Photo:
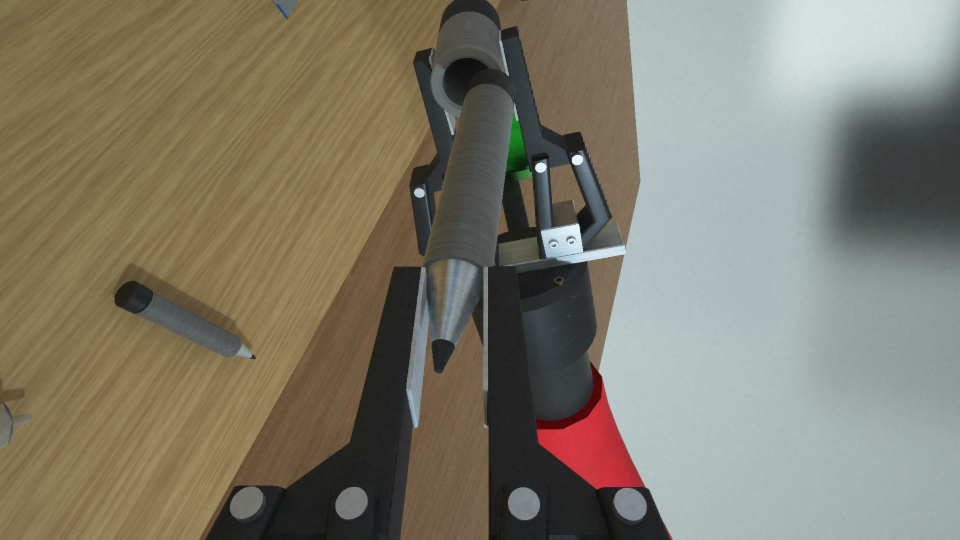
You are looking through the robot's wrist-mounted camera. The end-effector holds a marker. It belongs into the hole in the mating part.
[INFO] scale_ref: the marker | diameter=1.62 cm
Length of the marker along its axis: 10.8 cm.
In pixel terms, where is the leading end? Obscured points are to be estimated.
[491, 90]
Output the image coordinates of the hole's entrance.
[467, 84]
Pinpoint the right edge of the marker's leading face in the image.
[512, 91]
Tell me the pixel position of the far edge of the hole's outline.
[467, 108]
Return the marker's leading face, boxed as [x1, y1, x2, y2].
[470, 70, 512, 109]
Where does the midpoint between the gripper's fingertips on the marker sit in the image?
[456, 287]
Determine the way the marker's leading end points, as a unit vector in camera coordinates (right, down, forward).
[0.11, -0.73, 0.67]
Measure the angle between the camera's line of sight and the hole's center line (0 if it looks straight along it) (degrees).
24 degrees
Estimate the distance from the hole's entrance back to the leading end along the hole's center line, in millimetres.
6.0 mm
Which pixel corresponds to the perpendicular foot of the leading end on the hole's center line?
[467, 92]
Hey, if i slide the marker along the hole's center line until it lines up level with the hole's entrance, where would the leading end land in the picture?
[491, 82]
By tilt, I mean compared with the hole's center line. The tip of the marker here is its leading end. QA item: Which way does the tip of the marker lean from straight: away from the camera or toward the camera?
The tip leans 5° toward the camera.
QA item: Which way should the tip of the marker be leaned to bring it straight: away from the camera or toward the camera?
The tip should be leaned 5° away from the camera.
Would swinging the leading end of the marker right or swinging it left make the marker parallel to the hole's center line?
Left
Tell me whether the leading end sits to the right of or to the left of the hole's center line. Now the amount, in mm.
Right, 8.1 mm
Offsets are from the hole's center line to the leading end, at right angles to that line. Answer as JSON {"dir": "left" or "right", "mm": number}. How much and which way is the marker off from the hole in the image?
{"dir": "right", "mm": 8.1}
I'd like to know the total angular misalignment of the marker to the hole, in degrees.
8 degrees
